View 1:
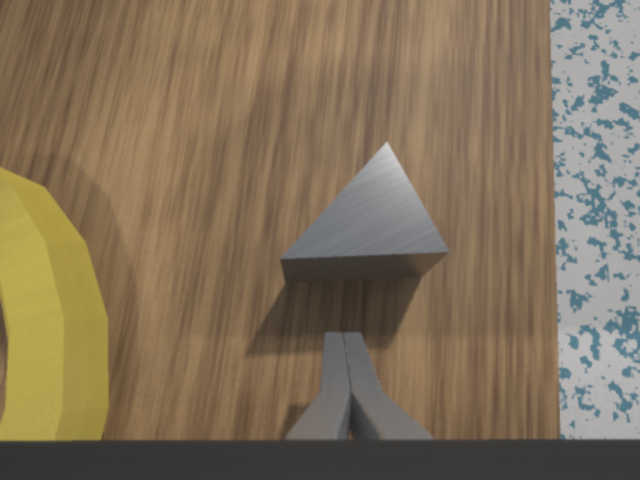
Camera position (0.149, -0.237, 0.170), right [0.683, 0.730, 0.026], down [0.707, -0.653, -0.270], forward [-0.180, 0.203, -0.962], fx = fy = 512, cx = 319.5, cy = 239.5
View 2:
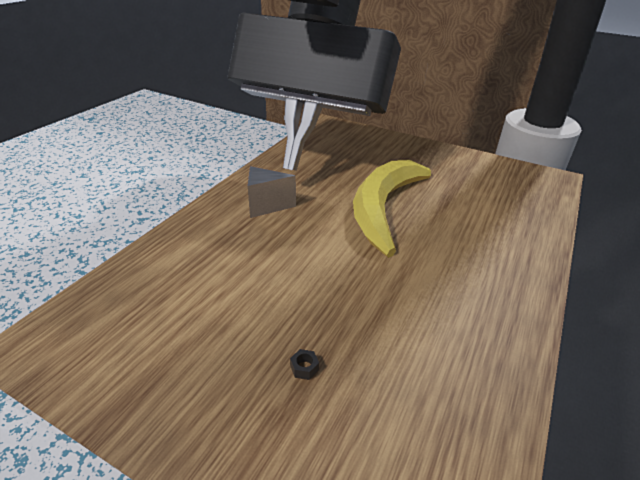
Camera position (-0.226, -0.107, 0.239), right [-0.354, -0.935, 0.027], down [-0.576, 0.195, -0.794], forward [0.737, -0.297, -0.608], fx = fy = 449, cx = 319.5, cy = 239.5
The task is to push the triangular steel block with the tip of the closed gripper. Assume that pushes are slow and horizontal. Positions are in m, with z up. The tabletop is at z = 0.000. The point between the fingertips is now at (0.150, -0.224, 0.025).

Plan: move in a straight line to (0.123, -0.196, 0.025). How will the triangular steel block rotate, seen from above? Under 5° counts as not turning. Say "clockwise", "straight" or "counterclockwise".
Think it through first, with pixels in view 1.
The push goes from (342, 351) to (351, 218).
In view 1, it goes mostly up.
The center of mass is at (365, 233). Projected to the push's height, it's at (368, 226).
The push's line passes left of the center of mass.
Pushing up, left of the center of mass, turns it clockwise.
Answer: clockwise

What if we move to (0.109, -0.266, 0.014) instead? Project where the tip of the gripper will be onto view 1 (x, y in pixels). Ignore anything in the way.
(141, 349)
